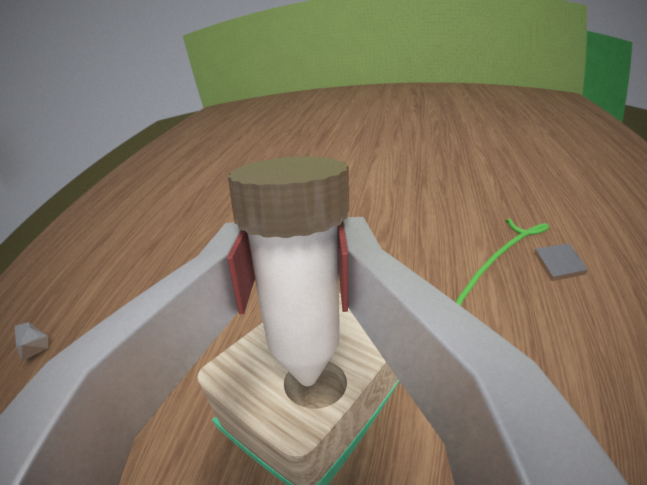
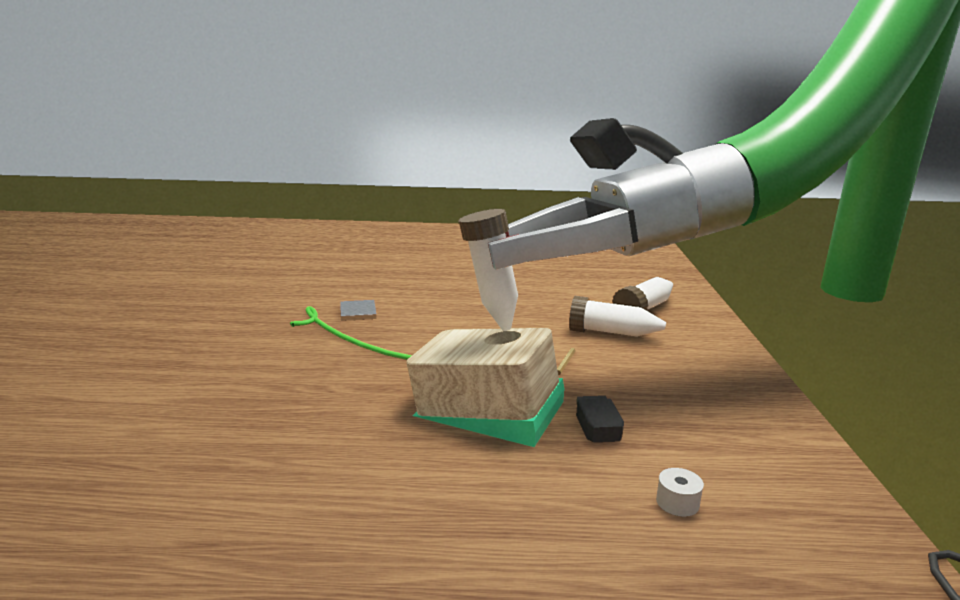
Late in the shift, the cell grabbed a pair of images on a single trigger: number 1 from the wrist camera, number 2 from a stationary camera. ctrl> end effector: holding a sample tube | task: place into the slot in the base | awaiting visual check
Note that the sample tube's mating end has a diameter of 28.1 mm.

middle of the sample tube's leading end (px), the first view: (307, 379)
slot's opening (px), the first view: (315, 382)
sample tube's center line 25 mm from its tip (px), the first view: (303, 339)
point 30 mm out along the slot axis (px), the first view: (311, 337)
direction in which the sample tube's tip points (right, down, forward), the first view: [0.04, 0.90, 0.44]
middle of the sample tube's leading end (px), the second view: (506, 329)
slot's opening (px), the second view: (502, 337)
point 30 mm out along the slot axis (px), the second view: (496, 301)
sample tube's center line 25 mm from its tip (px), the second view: (500, 299)
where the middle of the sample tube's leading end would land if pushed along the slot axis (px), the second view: (508, 337)
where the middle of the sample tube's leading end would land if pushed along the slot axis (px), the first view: (308, 388)
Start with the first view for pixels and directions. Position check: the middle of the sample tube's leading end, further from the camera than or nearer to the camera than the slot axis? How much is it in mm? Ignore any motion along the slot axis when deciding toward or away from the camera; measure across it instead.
3.3 mm nearer
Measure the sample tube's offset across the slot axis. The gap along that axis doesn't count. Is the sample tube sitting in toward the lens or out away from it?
in
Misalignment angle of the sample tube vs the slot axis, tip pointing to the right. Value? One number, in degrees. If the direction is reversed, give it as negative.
0
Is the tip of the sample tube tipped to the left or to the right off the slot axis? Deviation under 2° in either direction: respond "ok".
ok
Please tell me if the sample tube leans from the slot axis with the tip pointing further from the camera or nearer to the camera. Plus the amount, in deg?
3° nearer
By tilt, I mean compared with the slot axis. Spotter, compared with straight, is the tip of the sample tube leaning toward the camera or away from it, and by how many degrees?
Toward the camera, 3°
